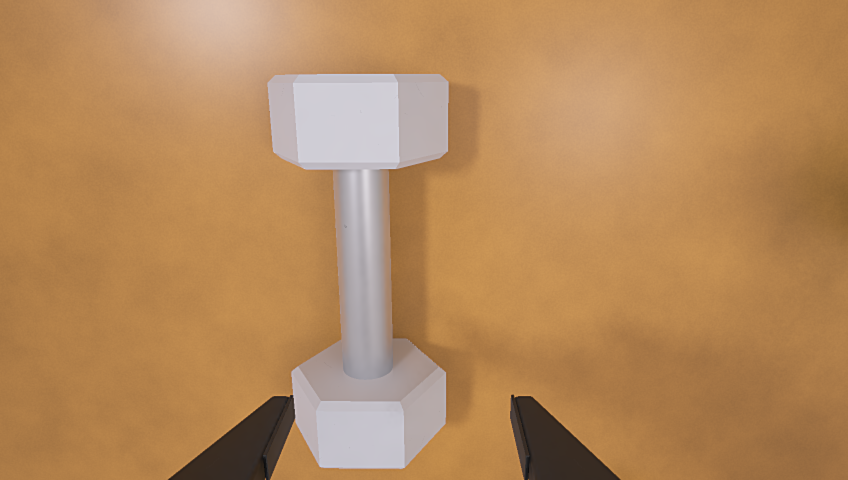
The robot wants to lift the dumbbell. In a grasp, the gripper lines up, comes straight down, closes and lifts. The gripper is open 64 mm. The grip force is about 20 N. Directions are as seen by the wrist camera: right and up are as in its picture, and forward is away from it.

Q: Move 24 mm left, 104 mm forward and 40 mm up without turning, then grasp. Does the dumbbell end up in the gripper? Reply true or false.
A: true

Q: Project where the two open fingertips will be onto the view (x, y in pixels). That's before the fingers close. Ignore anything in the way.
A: (295, 258) and (427, 257)

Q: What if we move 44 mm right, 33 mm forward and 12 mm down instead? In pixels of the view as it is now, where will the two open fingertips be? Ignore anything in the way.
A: (440, 411) and (620, 411)

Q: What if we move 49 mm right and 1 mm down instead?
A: (460, 410) and (676, 410)
